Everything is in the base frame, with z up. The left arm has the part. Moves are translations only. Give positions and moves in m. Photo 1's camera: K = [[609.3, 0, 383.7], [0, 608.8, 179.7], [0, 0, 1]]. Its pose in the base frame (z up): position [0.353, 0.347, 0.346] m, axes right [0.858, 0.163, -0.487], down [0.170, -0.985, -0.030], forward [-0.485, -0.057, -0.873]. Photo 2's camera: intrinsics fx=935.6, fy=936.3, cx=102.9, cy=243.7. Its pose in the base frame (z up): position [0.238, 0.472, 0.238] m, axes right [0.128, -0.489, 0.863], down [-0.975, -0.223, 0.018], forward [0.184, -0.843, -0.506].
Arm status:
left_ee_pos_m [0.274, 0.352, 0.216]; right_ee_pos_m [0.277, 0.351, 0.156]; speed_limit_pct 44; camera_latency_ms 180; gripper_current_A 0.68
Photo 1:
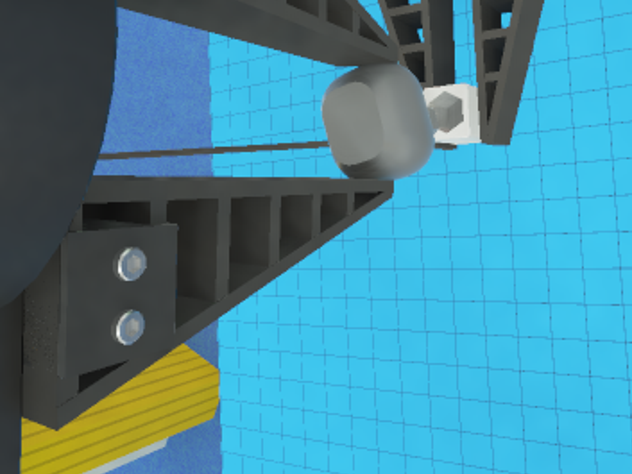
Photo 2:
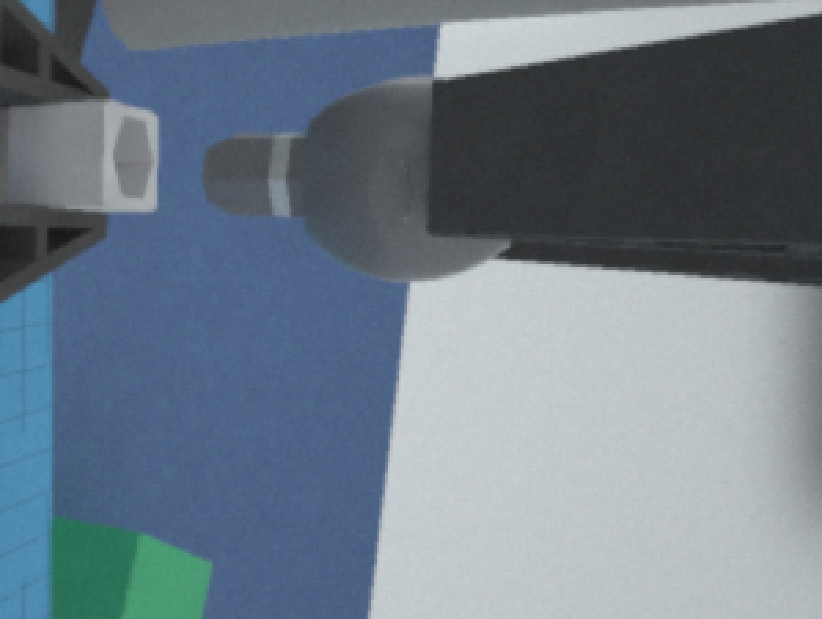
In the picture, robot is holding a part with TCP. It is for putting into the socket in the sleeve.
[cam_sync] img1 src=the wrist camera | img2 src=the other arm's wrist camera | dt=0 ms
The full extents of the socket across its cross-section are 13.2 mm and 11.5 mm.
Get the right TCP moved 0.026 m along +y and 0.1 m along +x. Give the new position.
[0.377, 0.377, 0.156]
